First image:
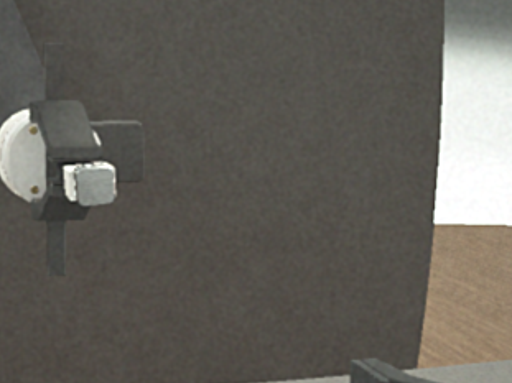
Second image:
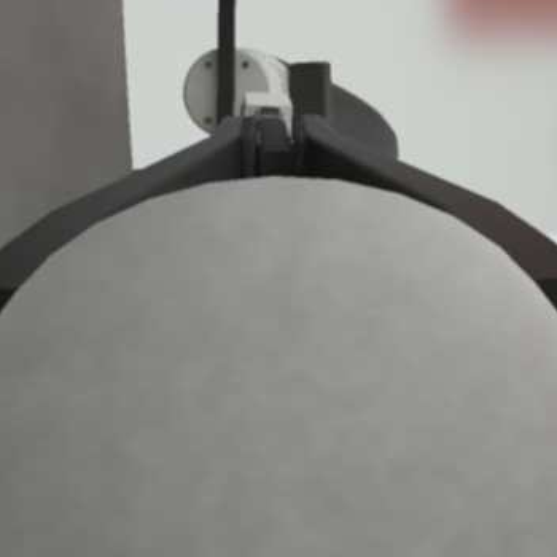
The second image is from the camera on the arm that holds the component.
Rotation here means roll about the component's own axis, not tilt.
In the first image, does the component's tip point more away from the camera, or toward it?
toward

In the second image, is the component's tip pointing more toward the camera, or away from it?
away
